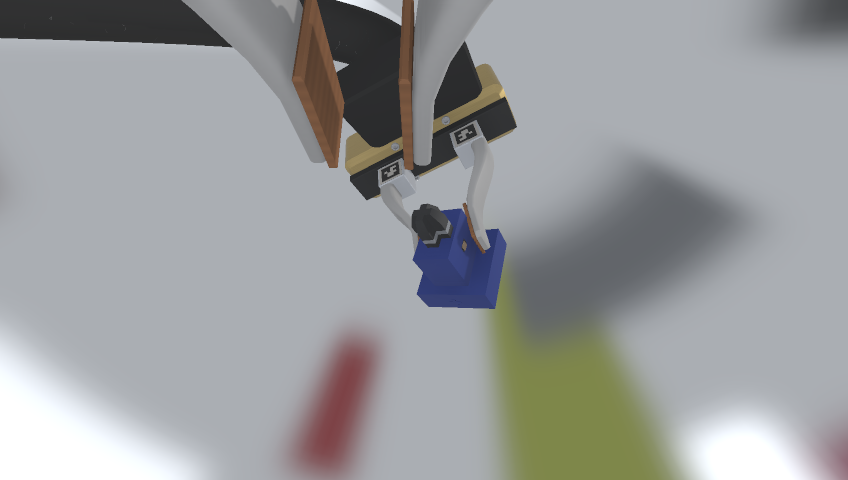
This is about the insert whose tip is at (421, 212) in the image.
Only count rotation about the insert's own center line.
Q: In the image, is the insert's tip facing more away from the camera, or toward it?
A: toward

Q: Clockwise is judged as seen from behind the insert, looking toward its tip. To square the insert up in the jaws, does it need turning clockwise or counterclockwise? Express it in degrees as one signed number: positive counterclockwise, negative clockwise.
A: -24.1

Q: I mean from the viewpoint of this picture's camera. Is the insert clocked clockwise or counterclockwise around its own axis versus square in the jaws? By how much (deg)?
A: clockwise, 24.1°

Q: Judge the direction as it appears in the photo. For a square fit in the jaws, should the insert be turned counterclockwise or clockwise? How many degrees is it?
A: counterclockwise, 24.1°
